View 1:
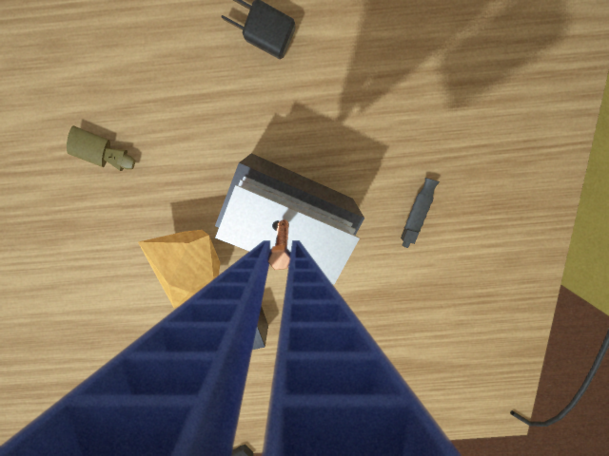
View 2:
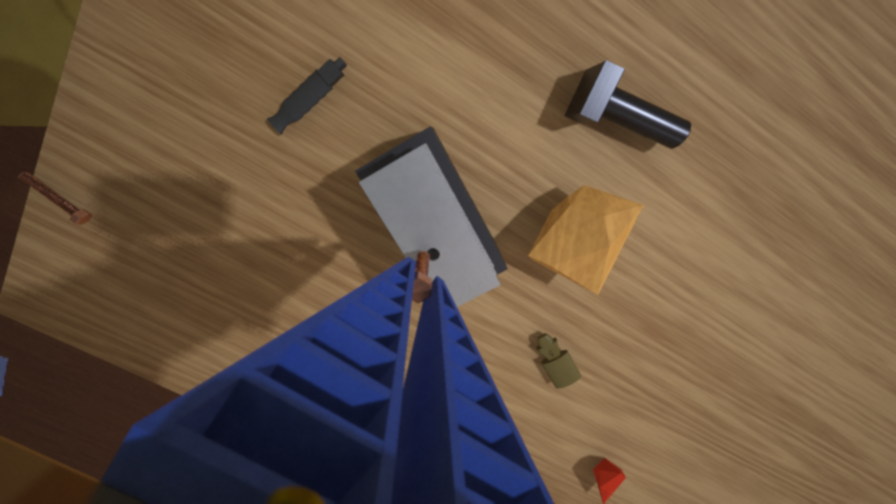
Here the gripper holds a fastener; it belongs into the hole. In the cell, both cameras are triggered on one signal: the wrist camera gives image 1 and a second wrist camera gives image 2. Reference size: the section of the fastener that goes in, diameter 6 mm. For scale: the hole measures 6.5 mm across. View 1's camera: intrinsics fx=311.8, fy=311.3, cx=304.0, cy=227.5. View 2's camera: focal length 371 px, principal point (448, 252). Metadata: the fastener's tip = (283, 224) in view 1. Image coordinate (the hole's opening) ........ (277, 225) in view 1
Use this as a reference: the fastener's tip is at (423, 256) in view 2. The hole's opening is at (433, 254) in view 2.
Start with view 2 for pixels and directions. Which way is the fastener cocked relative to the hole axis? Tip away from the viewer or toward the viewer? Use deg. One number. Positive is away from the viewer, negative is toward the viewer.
2
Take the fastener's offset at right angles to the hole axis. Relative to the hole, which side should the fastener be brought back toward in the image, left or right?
Right
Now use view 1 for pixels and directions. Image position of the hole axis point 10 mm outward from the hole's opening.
(276, 232)
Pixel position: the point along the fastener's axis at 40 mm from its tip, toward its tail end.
(279, 258)
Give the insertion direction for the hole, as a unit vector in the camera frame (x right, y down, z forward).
[-0.01, -0.34, 0.94]
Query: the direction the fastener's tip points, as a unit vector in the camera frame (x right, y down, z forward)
[-0.02, -0.38, 0.93]
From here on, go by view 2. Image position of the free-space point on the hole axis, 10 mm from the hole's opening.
(432, 261)
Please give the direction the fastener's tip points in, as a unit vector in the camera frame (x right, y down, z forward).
[-0.02, -0.27, 0.96]
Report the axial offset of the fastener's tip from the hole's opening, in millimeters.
4 mm
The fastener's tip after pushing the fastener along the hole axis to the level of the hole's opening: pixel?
(423, 254)
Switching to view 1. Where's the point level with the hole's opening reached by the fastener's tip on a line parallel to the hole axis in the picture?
(284, 221)
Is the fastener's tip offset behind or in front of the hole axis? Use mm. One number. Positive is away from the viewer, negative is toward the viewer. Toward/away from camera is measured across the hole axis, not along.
-3
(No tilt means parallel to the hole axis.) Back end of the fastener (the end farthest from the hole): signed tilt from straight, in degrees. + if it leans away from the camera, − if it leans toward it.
2°
